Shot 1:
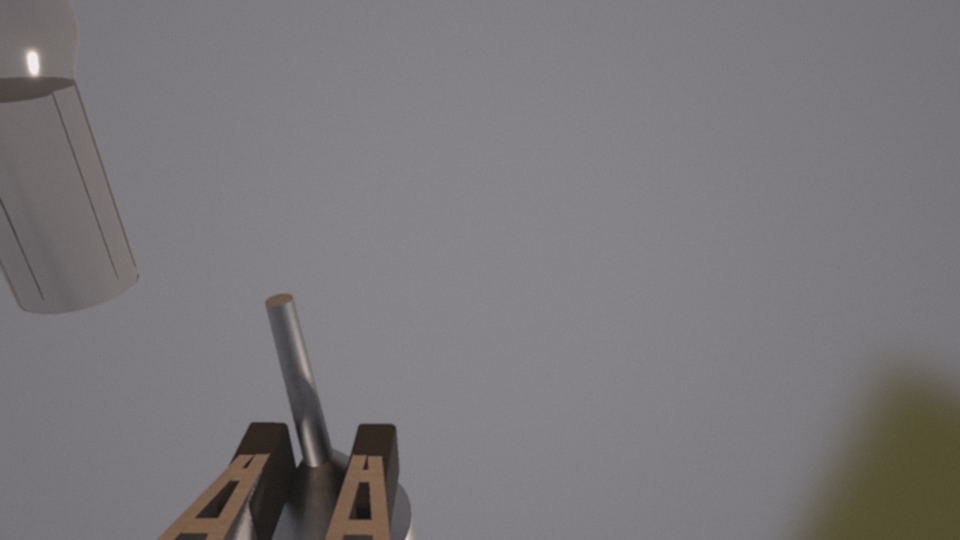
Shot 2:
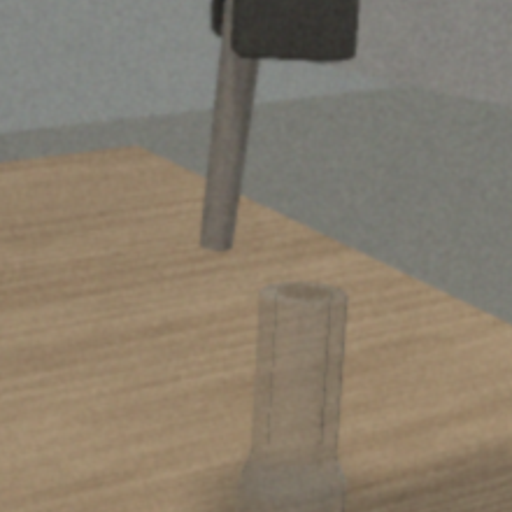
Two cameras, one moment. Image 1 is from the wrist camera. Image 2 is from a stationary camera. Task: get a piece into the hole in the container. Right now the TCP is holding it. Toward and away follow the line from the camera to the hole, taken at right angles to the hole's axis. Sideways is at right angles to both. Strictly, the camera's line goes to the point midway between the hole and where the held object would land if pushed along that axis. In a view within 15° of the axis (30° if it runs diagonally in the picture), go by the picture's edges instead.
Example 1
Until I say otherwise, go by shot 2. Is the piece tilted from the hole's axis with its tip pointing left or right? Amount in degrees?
Left, 4°
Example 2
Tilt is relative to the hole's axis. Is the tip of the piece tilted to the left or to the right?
The tip is tilted to the left.
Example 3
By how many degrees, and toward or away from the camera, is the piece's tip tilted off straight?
4 degrees, away from the camera.
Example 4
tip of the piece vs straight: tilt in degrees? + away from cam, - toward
+4°
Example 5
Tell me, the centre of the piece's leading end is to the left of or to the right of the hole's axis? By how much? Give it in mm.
Left, 14.6 mm
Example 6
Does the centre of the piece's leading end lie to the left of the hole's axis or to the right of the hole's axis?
Left
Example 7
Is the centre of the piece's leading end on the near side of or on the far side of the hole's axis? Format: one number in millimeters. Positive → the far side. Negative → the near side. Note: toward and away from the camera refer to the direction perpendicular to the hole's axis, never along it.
-23.6
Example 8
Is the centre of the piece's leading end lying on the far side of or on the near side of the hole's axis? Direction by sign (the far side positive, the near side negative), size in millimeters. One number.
-23.6
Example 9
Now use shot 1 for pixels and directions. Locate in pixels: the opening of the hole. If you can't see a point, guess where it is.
[81, 287]
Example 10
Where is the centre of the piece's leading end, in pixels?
[279, 299]
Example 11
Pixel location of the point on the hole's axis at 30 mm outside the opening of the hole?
[139, 436]
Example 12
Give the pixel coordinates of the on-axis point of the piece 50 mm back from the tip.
[327, 492]
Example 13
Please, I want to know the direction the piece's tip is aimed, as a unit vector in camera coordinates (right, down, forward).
[-0.06, -0.90, -0.43]
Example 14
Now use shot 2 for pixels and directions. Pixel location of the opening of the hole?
[303, 292]
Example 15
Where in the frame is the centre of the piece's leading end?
[215, 245]
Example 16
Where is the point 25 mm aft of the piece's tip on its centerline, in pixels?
[235, 89]
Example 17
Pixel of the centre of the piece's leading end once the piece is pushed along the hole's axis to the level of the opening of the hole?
[211, 327]
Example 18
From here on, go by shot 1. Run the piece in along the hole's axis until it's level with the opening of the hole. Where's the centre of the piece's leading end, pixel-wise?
[267, 236]
